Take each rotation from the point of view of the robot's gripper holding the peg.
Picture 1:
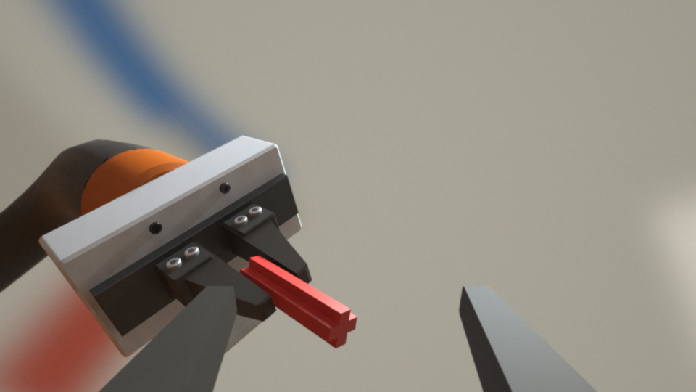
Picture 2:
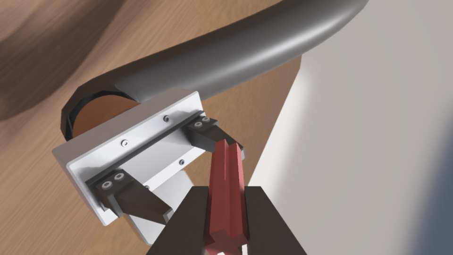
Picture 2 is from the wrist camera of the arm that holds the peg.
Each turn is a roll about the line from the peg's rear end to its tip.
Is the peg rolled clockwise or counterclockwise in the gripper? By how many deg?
Counterclockwise, 26°
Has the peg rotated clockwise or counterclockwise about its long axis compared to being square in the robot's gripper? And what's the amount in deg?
Counterclockwise, 26°
